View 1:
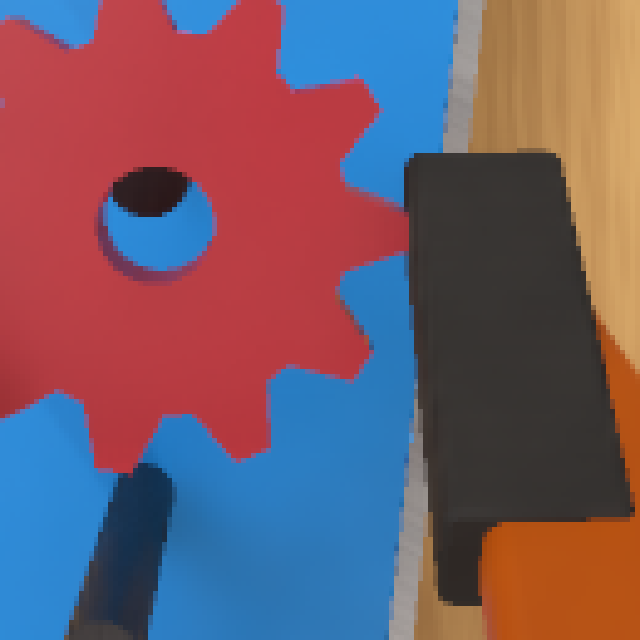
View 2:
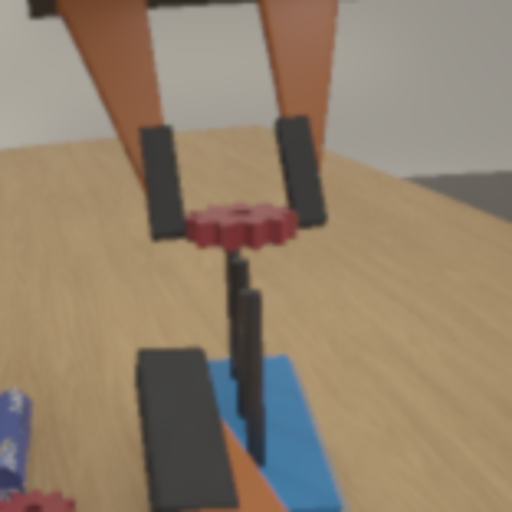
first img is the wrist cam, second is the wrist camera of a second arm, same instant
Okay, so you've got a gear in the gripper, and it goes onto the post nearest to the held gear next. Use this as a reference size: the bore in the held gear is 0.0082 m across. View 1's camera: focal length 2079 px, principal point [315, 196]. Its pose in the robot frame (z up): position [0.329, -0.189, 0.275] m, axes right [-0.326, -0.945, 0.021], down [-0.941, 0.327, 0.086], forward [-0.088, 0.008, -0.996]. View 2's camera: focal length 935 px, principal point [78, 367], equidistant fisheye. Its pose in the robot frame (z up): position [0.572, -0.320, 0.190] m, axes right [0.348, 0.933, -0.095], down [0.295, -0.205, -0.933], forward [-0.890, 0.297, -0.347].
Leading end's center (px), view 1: [161, 214]
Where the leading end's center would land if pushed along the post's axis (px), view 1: [172, 194]

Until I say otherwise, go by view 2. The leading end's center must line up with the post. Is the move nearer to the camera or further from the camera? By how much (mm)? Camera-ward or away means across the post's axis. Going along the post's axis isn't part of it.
1.2 mm nearer

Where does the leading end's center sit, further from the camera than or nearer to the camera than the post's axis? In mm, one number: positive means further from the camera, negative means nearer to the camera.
1.2
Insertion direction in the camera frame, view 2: [0.10, 0.93, 0.35]
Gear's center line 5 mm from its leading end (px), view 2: [240, 222]
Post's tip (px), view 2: [250, 291]

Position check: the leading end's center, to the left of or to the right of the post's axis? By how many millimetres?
2.2 mm left

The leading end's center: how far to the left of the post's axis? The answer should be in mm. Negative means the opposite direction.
2.2
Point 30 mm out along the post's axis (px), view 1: [122, 208]
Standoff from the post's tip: 17.3 mm
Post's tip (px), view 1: [148, 175]
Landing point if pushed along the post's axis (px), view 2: [243, 290]
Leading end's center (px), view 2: [241, 238]
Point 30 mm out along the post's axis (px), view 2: [246, 199]
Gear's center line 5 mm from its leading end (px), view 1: [157, 221]
